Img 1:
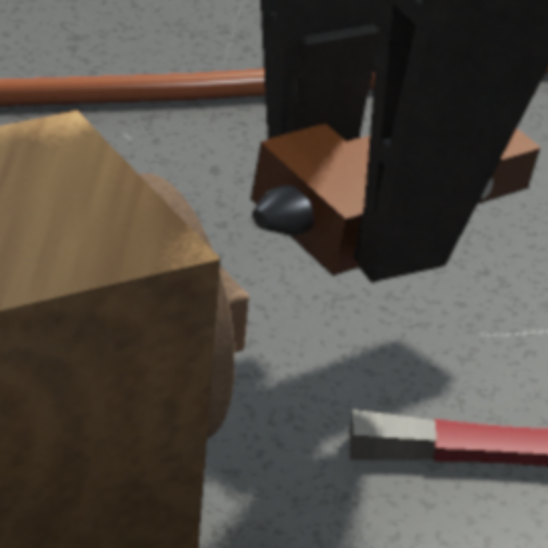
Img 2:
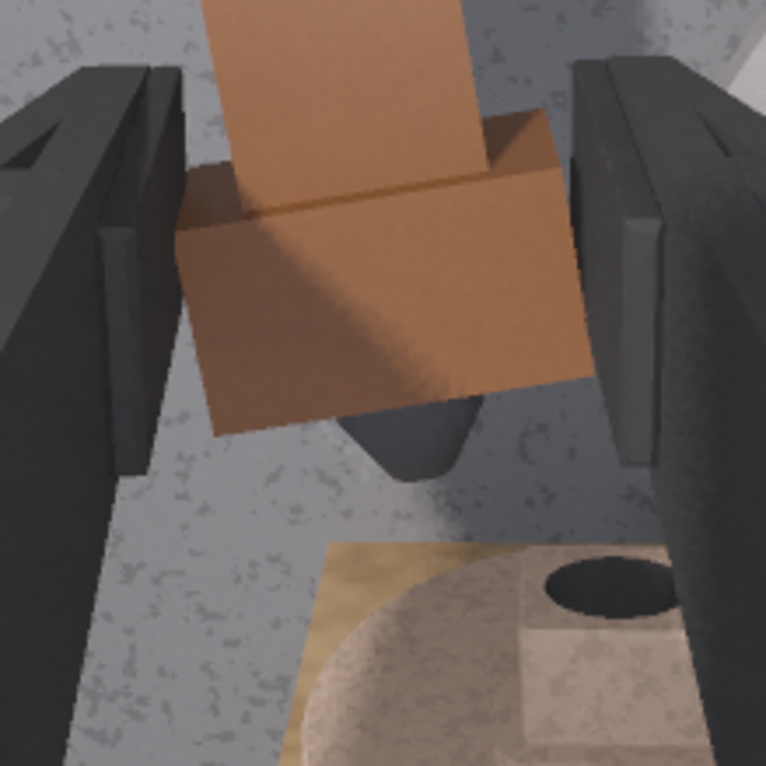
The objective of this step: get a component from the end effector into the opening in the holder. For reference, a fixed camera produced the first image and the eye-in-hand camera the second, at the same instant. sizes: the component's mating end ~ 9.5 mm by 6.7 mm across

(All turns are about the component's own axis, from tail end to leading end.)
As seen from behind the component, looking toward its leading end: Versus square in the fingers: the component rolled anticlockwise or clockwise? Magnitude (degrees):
0°

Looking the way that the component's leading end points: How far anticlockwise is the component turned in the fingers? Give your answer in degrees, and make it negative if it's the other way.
0
